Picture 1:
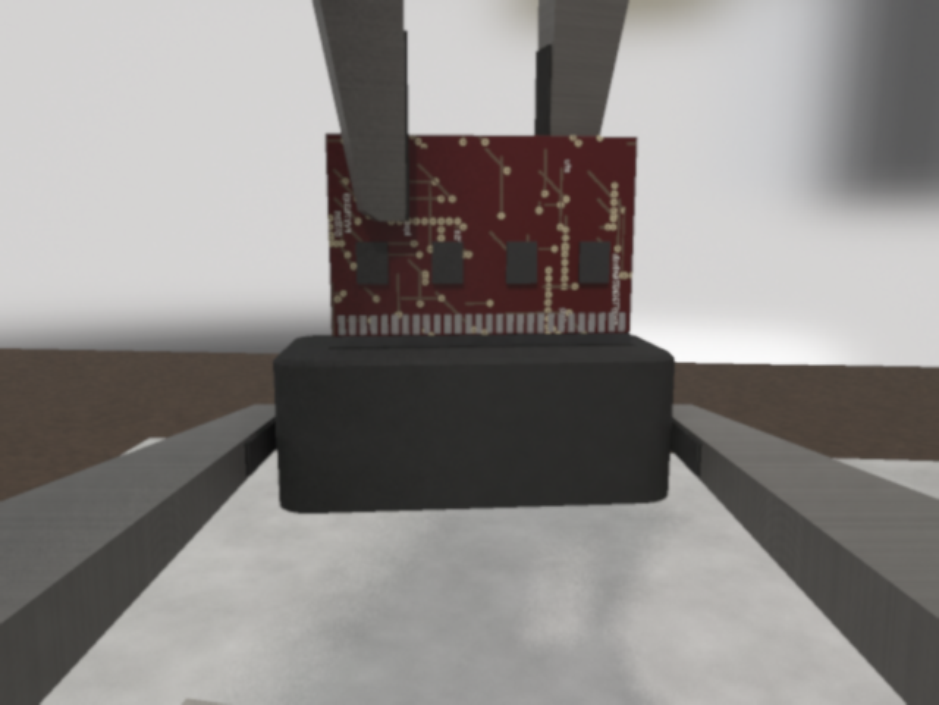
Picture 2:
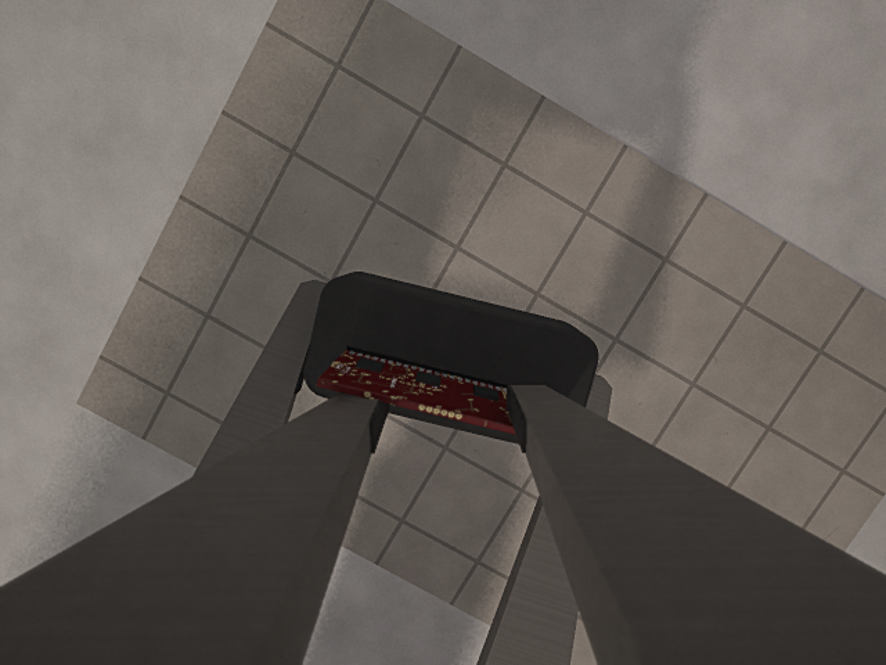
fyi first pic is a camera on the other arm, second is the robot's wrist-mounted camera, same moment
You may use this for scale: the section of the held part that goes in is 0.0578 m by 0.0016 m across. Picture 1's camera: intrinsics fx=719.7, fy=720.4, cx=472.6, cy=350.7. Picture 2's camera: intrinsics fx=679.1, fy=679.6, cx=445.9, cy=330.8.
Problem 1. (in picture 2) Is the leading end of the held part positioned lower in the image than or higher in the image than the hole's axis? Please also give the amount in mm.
0.1 mm higher

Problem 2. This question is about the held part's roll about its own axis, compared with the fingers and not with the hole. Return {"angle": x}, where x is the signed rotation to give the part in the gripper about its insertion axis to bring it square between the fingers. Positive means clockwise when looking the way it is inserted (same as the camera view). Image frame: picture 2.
{"angle": -14}

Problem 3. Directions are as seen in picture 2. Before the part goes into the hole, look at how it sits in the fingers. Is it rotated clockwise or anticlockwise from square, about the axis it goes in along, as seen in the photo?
It's rotated clockwise from square.

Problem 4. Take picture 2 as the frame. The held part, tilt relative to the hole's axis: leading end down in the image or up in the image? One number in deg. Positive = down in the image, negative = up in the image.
0

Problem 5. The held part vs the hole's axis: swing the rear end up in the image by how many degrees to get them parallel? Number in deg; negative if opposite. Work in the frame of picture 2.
0
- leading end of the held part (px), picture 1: (483, 334)
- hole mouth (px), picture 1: (484, 346)
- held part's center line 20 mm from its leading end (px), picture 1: (483, 229)
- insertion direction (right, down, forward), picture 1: [0.00, 0.99, 0.17]
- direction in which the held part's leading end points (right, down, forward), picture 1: [0.00, 0.99, 0.17]
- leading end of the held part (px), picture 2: (454, 379)
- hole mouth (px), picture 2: (455, 377)
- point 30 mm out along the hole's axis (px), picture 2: (457, 405)
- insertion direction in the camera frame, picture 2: [0.00, -0.13, 0.99]
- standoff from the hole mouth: 2.4 mm
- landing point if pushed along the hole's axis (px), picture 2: (454, 377)
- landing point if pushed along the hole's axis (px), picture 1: (483, 346)
